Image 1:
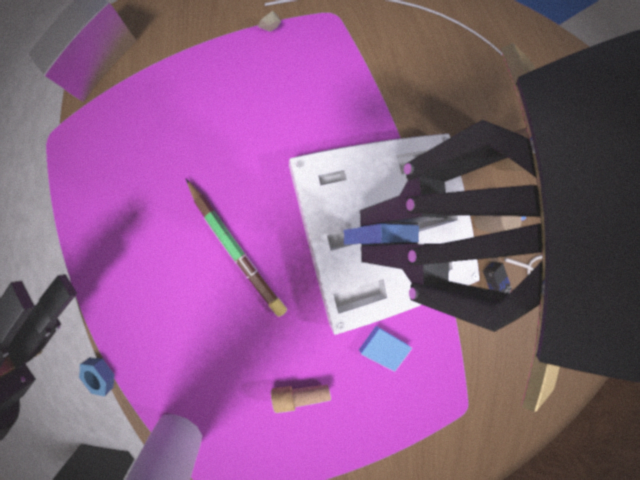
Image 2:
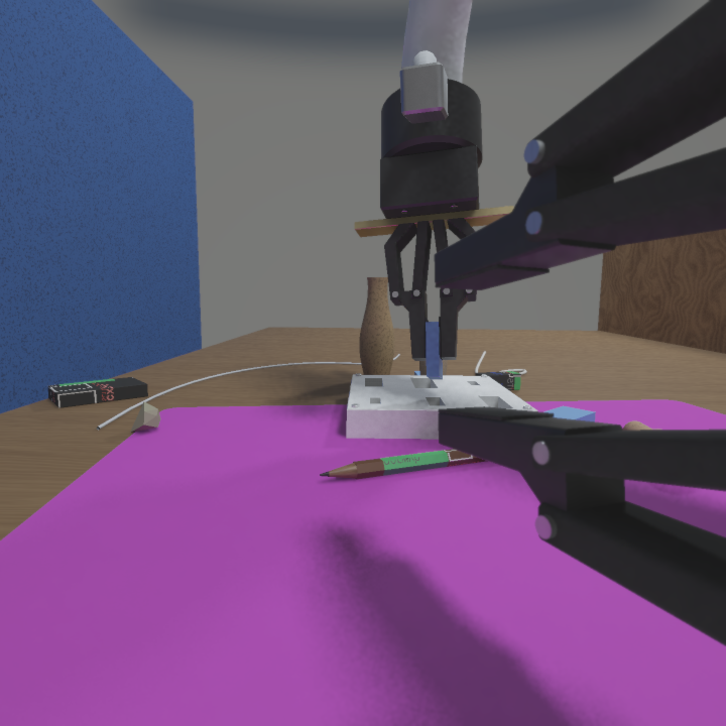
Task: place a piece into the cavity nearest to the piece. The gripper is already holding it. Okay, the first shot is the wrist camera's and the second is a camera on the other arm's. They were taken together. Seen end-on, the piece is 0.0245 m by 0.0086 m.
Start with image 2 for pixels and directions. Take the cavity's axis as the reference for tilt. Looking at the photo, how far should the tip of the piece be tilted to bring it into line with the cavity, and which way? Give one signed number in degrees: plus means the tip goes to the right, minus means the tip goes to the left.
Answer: -3°
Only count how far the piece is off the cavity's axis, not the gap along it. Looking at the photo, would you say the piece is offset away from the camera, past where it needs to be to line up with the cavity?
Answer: Yes
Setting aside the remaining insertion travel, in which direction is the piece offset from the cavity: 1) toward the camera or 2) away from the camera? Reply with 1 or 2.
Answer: 2
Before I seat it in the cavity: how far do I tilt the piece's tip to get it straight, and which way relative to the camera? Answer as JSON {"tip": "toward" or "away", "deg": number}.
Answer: {"tip": "away", "deg": 15}
